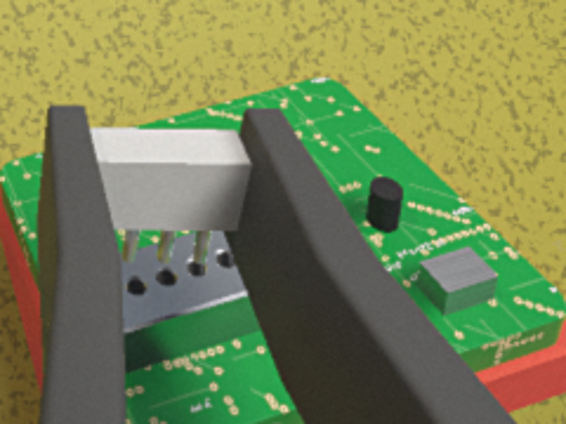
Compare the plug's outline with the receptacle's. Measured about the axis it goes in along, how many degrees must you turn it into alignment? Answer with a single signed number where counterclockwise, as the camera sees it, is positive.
+13.3 degrees

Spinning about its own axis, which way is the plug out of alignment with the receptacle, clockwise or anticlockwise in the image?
It's out clockwise.

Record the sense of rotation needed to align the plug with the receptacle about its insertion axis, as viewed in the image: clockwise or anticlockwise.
anticlockwise

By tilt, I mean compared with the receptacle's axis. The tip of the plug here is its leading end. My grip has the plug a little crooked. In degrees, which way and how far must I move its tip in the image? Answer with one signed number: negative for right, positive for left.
-7.4°

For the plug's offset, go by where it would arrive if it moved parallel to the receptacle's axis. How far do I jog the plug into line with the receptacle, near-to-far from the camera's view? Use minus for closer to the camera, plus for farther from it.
+8.1 mm

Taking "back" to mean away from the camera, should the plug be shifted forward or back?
back

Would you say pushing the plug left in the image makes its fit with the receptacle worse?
Yes

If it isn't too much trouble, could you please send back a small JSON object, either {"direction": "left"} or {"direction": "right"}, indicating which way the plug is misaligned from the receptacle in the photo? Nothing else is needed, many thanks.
{"direction": "left"}

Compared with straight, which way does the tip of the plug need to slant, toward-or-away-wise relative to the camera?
Away from the camera

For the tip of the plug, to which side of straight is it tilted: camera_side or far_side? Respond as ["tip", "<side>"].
["tip", "camera_side"]
